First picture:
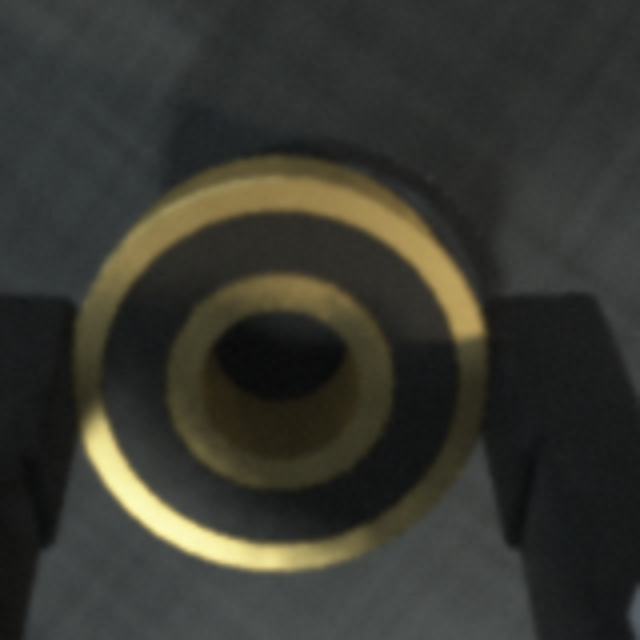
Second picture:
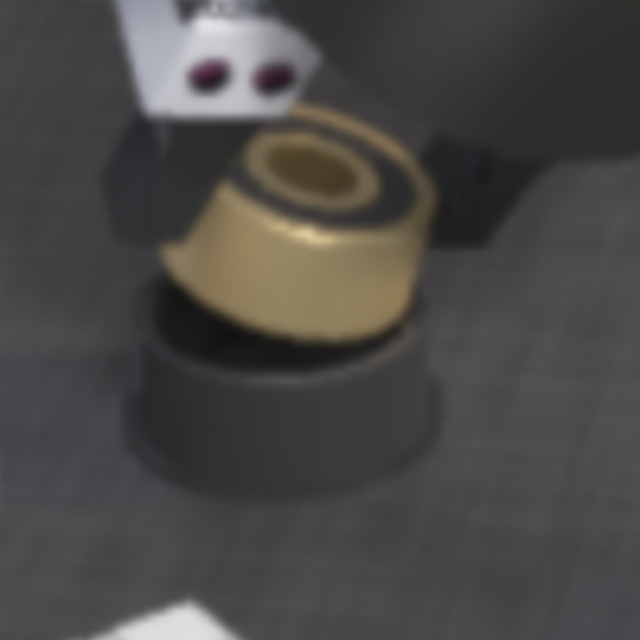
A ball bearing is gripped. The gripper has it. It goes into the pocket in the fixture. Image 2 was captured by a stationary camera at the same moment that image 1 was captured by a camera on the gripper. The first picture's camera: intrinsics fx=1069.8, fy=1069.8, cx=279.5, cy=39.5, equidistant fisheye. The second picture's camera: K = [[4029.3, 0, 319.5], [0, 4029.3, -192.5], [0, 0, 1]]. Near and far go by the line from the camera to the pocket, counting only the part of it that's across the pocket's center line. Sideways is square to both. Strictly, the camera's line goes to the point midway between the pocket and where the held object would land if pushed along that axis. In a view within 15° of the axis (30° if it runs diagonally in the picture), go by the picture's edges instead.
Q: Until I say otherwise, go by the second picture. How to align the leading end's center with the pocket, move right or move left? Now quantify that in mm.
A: left, 0.5 mm
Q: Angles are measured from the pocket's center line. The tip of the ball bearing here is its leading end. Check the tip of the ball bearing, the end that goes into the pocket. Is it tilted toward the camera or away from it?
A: Away from it
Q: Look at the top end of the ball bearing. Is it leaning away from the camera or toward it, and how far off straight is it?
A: Toward the camera, 3 degrees
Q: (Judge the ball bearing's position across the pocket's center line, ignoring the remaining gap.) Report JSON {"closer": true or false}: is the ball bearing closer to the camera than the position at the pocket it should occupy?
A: {"closer": false}
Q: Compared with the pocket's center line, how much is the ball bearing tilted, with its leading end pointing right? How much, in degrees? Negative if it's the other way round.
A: -16
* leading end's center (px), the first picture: (280, 337)
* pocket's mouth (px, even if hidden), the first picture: (277, 352)
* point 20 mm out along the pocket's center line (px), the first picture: (210, 388)
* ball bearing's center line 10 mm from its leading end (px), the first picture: (280, 371)
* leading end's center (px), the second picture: (283, 263)
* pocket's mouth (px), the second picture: (280, 306)
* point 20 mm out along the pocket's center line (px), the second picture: (276, 161)
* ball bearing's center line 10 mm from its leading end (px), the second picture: (304, 195)
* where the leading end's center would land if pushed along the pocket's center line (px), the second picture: (284, 296)
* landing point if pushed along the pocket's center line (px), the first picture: (292, 331)
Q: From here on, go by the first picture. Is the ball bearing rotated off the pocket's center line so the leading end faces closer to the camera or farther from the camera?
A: farther
